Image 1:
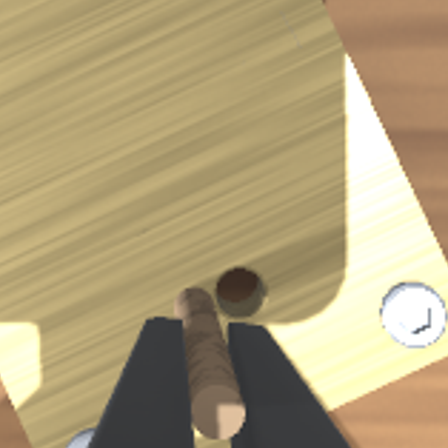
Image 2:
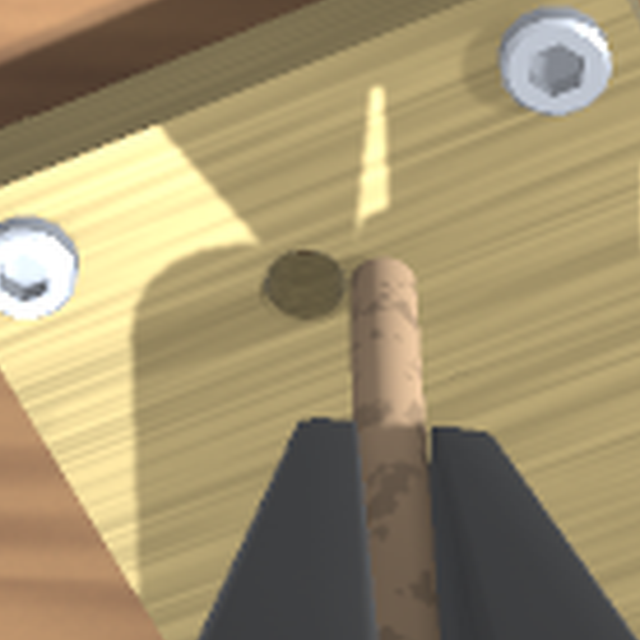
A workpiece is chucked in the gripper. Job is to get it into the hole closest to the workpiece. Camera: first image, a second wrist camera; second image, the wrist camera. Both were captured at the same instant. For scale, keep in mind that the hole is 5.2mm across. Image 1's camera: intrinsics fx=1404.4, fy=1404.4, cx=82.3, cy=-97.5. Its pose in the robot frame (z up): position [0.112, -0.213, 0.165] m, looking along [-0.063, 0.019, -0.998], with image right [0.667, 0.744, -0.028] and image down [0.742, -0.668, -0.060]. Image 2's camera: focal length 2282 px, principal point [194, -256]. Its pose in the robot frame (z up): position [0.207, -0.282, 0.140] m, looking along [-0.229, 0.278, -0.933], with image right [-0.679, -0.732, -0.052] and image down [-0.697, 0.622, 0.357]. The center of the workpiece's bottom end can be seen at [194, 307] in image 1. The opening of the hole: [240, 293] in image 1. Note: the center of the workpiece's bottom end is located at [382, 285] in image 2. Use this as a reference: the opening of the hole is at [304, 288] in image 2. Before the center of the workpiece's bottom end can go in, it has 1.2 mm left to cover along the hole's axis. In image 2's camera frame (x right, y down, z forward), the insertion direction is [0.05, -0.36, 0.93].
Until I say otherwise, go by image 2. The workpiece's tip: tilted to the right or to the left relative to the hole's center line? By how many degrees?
0°
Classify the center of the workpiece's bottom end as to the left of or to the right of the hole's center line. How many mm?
4.9 mm right
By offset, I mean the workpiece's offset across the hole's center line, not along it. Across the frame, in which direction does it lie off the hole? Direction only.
right
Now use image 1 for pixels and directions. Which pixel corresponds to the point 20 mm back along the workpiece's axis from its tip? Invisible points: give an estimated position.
[205, 356]
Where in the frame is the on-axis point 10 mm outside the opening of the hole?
[249, 316]
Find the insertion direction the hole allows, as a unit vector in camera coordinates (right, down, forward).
[0.03, 0.06, 1.00]
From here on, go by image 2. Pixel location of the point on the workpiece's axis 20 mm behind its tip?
[392, 496]
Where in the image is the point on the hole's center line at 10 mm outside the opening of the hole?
[303, 384]
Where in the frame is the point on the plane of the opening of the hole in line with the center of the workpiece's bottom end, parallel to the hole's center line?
[381, 274]
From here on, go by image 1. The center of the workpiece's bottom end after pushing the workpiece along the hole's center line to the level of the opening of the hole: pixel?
[193, 304]
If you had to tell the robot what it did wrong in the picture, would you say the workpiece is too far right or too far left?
I'd say it's too far left.
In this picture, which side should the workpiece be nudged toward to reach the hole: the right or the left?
It should be nudged toward the right.
